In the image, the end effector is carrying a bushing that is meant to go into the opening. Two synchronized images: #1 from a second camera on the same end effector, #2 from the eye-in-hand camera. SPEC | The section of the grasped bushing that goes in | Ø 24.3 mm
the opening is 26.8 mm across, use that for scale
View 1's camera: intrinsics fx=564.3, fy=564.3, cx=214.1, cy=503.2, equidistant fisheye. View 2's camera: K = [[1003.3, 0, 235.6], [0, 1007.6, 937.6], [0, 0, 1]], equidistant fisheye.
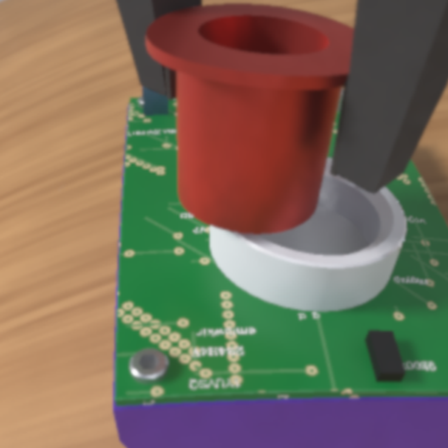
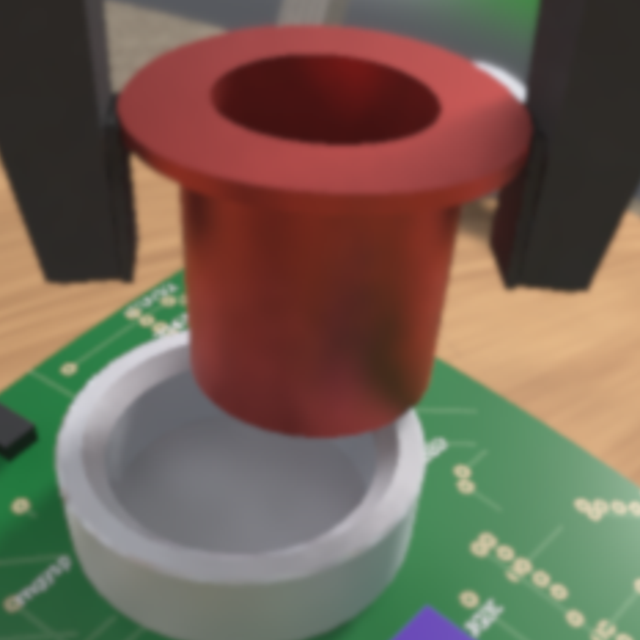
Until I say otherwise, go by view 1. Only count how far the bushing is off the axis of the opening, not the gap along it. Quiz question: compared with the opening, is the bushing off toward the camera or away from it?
Toward it

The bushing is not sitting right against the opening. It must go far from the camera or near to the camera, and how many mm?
Far from the camera, by 4 mm.

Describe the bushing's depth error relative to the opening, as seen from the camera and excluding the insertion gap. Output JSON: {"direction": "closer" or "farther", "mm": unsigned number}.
{"direction": "closer", "mm": 4}

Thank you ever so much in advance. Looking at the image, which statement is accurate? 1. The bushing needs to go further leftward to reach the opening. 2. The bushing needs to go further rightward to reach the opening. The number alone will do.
2

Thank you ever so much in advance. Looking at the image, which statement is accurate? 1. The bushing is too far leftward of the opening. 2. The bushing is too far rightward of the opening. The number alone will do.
1
